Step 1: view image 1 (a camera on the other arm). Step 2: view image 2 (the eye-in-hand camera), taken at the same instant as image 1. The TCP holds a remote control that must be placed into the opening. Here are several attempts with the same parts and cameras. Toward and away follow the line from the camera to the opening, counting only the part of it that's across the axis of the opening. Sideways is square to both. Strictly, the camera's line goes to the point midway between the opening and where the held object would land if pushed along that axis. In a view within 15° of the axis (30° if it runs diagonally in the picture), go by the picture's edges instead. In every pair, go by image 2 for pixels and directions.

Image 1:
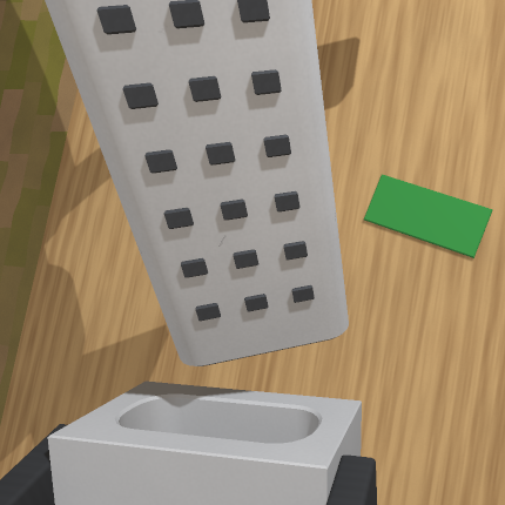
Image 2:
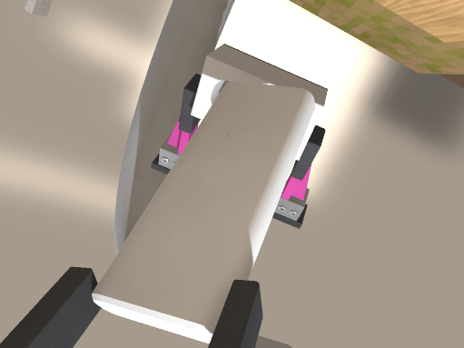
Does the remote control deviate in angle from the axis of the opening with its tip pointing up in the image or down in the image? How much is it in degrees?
up, 21.8 deg

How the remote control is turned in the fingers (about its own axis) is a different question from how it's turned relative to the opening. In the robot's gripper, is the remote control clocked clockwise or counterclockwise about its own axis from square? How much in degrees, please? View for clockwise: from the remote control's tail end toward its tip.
counterclockwise, 2.0 deg

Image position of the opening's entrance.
(254, 111)

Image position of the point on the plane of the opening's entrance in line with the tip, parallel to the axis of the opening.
(275, 86)

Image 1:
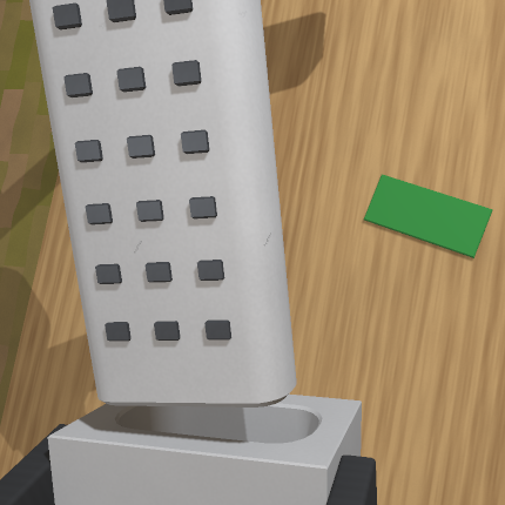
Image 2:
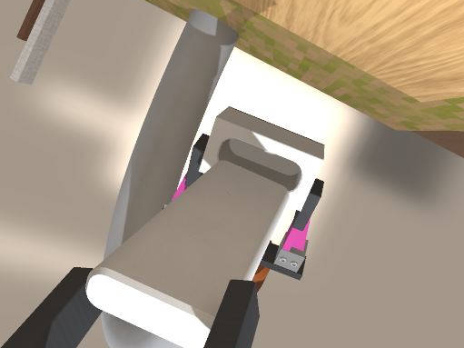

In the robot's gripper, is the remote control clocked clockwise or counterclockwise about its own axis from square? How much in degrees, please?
clockwise, 22.7 deg

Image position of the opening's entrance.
(259, 165)

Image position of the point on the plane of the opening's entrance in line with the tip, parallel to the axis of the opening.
(254, 178)

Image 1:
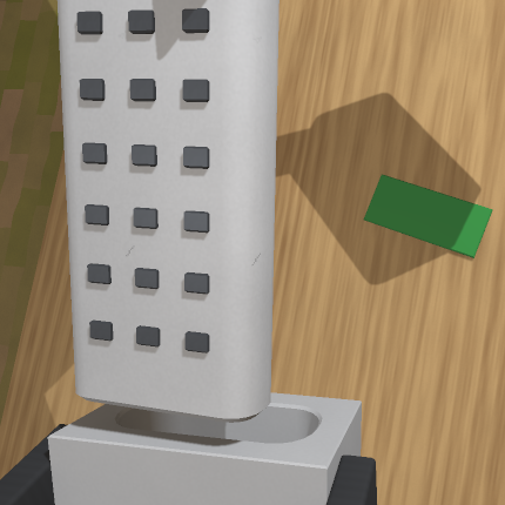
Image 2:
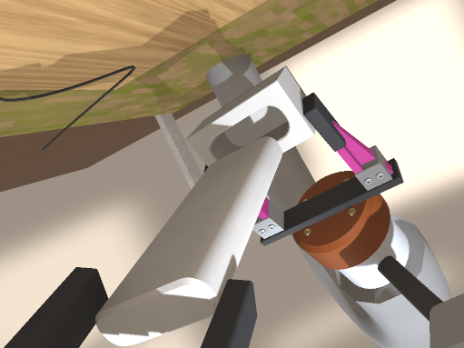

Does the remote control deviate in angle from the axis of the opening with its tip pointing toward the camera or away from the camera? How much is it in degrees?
away, 2.1 deg

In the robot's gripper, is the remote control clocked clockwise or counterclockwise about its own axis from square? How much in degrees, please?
counterclockwise, 29.0 deg

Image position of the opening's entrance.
(247, 137)

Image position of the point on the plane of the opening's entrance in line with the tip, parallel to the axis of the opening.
(248, 155)

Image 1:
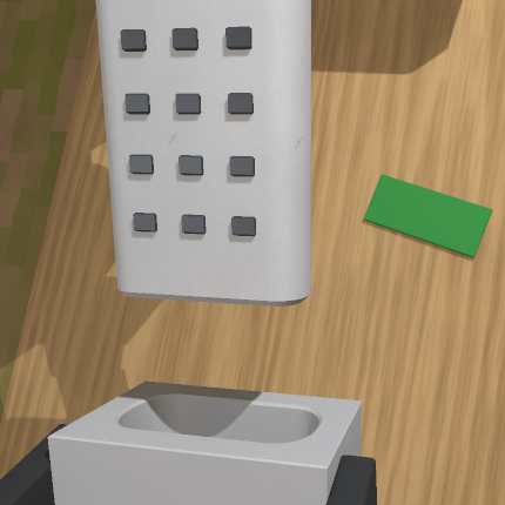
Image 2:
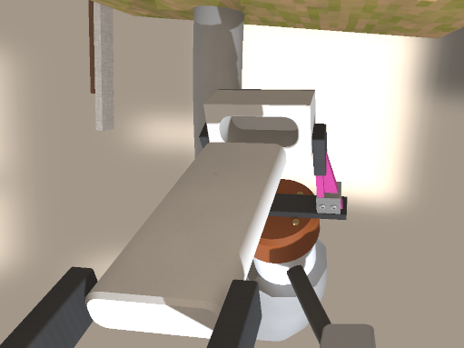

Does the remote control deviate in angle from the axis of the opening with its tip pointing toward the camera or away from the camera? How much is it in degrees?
0.0 deg

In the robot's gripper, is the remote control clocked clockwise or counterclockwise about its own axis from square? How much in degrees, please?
0.0 deg

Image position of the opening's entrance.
(258, 132)

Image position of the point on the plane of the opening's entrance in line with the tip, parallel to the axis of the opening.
(258, 132)

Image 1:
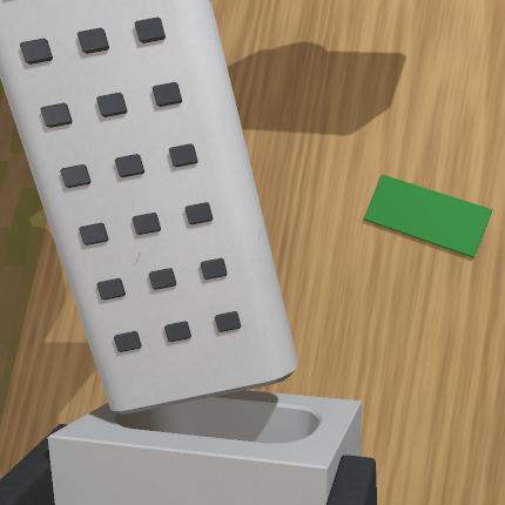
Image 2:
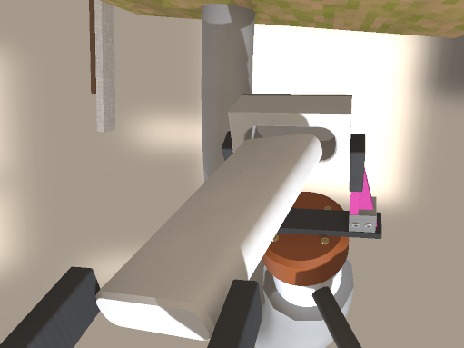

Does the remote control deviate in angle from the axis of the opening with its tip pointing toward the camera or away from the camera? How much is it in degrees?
toward, 7.5 deg

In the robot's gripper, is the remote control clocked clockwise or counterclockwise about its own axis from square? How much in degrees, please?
counterclockwise, 13.1 deg

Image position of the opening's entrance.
(289, 143)

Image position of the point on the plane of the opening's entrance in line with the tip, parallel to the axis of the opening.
(284, 143)
